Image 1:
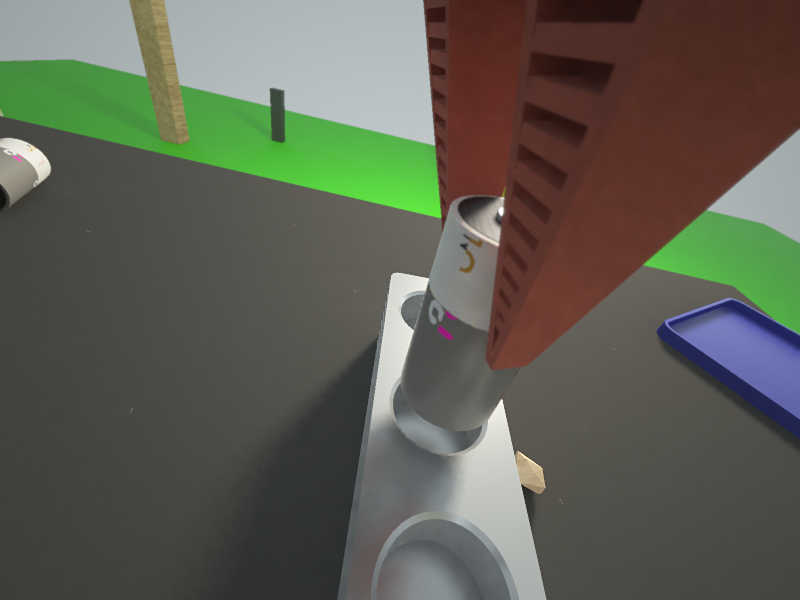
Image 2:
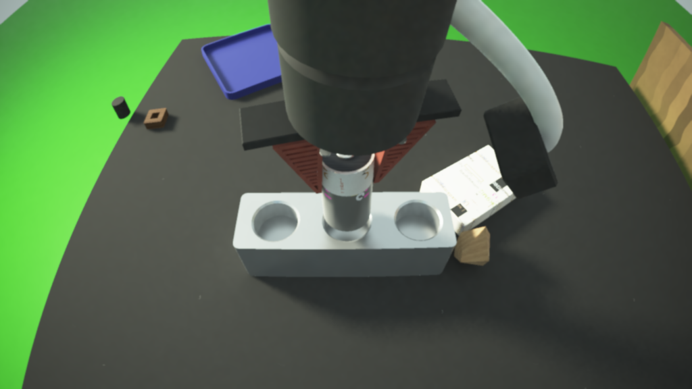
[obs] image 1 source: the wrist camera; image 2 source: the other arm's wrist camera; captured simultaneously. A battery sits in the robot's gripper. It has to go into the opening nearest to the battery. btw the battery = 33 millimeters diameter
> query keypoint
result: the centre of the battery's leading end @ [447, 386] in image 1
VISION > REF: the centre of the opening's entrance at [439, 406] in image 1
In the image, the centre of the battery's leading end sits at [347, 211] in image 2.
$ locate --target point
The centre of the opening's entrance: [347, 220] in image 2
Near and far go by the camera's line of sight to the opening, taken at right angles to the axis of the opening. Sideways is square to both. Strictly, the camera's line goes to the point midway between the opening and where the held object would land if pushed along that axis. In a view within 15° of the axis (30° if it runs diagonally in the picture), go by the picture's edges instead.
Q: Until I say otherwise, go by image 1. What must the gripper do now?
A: It's lined up and straight, so guide it straight in.
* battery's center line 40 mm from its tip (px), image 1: [488, 294]
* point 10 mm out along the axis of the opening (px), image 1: [446, 389]
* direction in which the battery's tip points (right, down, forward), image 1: [-0.19, 0.78, 0.60]
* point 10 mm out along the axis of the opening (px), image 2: [346, 212]
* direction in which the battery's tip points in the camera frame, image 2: [0.00, 0.60, 0.80]
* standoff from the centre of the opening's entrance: 11.3 mm
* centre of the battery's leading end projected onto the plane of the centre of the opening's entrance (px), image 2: [347, 220]
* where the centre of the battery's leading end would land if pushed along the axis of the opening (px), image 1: [438, 406]
